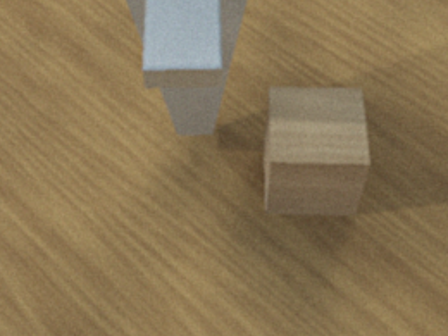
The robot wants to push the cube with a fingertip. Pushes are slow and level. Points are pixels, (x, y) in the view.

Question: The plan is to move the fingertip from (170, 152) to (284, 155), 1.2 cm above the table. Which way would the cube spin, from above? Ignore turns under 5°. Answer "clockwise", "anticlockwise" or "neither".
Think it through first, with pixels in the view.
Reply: In the view, it goes mostly right.
The center of mass is at (312, 152).
The push's line passes through the center of mass.
Pushing right, through the center of mass, slides it with almost no turn.
Answer: neither
